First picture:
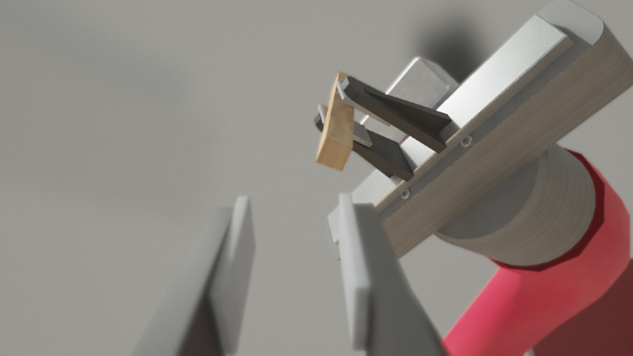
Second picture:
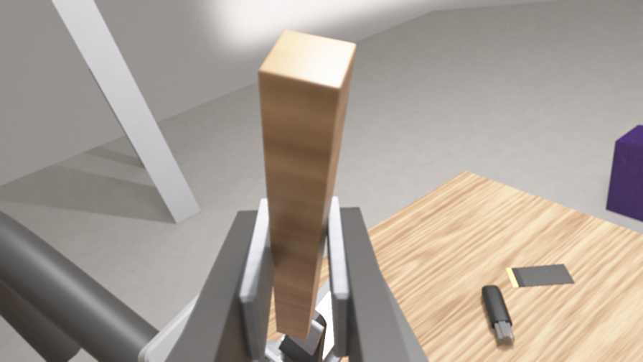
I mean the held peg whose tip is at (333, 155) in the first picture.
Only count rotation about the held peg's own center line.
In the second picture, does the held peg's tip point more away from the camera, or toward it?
away
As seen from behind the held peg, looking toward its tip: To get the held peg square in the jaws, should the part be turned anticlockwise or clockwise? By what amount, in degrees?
17° anticlockwise
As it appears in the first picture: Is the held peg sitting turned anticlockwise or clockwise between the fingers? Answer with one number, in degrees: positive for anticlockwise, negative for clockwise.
17
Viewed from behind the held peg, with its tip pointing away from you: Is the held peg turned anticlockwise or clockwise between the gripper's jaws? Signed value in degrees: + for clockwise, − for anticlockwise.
17
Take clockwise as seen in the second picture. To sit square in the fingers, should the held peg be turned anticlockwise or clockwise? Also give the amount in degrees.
17° anticlockwise
